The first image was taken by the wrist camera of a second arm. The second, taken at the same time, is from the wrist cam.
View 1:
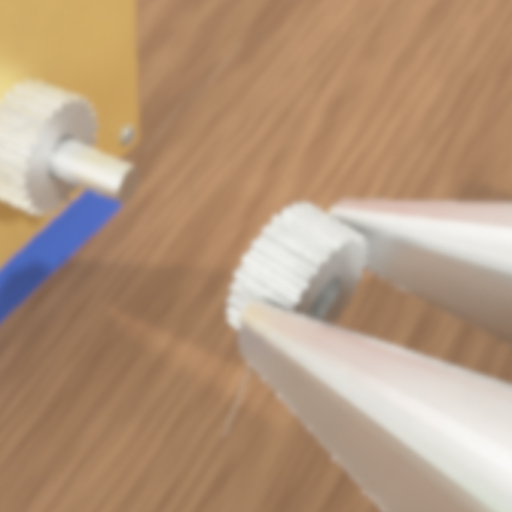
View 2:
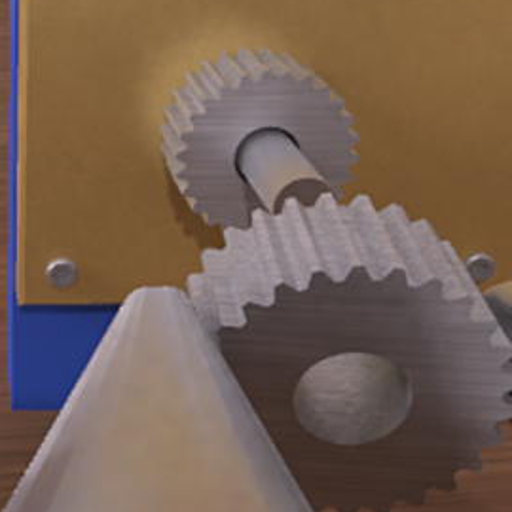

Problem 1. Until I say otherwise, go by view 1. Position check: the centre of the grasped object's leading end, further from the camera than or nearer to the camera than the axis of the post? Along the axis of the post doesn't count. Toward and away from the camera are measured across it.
nearer
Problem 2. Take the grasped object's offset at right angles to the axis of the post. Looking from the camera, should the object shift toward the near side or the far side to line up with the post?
Far side
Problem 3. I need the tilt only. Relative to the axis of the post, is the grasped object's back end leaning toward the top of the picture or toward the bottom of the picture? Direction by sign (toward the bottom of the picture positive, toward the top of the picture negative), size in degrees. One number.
8
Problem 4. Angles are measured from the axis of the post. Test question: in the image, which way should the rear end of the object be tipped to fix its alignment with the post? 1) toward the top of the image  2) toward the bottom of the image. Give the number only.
1
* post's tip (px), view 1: [128, 184]
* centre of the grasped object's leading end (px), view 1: [271, 265]
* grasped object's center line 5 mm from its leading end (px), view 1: [298, 281]
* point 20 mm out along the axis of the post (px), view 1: [232, 228]
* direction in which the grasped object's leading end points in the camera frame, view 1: [-0.79, -0.51, 0.34]
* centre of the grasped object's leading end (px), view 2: [322, 316]
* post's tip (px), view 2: [304, 206]
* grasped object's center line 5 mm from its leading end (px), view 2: [336, 355]
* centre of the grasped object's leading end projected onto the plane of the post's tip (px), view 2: [219, 158]
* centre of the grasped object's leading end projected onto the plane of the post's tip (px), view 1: [93, 189]
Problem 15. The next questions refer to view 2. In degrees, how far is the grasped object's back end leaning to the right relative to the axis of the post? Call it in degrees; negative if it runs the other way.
-6
